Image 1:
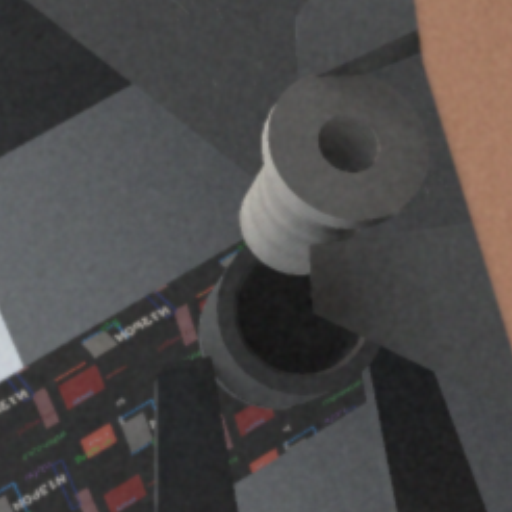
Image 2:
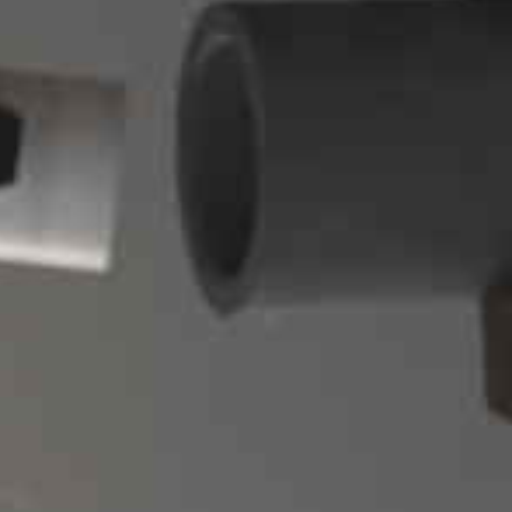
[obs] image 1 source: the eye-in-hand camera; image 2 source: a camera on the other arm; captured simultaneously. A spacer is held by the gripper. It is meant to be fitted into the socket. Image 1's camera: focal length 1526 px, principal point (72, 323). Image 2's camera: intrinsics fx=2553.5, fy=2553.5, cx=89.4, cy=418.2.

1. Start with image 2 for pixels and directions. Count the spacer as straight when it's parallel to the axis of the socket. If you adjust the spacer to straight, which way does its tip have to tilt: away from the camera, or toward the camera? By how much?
Away from the camera, 12 degrees

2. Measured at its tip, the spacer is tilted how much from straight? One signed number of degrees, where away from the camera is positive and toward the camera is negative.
-12°

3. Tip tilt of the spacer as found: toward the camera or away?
As found, the tip is tilted 12° toward the camera.

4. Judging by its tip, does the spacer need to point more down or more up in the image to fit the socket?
up

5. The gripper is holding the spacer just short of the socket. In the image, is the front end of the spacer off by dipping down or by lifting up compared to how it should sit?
down

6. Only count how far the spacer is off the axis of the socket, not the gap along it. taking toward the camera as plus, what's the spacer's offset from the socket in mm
-9 mm

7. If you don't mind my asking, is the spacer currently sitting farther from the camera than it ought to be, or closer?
farther

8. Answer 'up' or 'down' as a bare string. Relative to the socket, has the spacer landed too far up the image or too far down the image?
down

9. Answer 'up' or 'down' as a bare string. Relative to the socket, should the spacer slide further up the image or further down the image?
up
